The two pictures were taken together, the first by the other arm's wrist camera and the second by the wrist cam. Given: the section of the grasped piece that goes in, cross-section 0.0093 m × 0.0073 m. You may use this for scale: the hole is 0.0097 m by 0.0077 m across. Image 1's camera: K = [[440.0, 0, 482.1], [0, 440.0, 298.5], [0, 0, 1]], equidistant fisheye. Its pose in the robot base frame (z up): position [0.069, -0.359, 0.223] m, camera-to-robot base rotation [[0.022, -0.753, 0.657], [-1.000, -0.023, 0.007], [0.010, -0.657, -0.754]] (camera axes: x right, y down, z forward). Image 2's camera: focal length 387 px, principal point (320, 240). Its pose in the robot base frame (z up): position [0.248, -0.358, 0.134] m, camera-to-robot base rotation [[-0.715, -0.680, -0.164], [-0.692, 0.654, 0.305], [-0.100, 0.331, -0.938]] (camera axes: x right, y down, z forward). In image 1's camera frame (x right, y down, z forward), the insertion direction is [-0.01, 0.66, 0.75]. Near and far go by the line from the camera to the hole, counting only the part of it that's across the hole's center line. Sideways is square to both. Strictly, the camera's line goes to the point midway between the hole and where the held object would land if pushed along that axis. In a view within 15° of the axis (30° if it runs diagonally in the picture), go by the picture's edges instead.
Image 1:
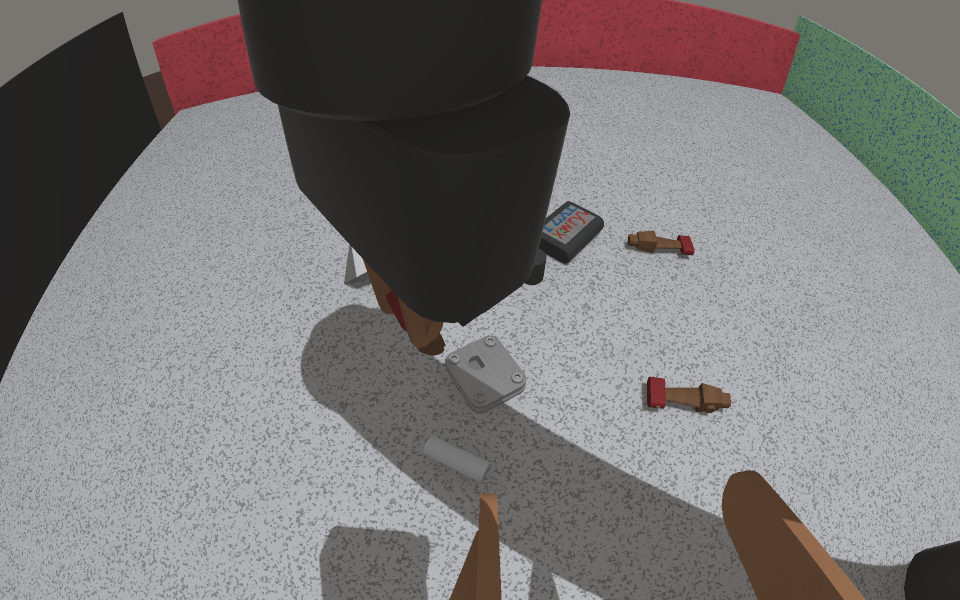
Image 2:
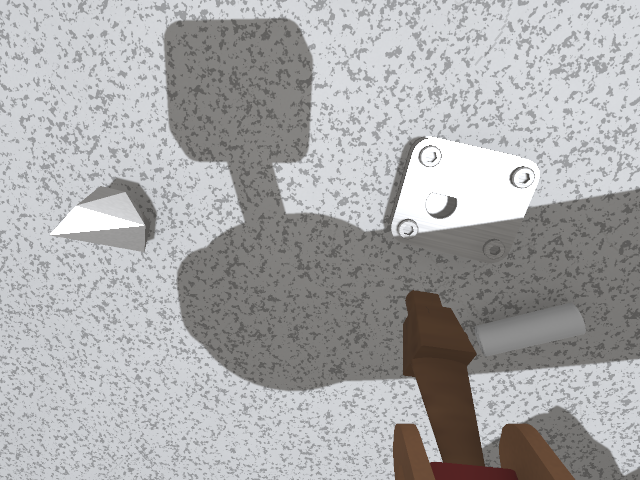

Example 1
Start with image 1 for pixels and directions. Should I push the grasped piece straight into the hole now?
No. Swing the grasped piece's tail end 13° right and 17° away from the camera, pivoting on its tip. Move the grasped piece 0.021 m right and 0.006 m away from the camera. Then guide it straight in.
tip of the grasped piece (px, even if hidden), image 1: (437, 346)
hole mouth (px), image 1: (477, 362)
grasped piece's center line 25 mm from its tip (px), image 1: (422, 331)
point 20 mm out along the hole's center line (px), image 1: (477, 342)
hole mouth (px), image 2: (441, 204)
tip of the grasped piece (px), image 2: (421, 297)
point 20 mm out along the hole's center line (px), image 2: (455, 221)
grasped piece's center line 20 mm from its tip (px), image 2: (437, 361)
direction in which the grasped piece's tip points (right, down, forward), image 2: [0.01, -0.64, 0.77]
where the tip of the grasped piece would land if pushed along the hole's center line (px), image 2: (410, 261)
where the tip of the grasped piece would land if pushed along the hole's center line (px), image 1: (440, 373)

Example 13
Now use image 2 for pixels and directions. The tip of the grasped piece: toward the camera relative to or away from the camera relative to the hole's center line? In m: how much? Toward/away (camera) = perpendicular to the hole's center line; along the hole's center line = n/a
0.014 m away
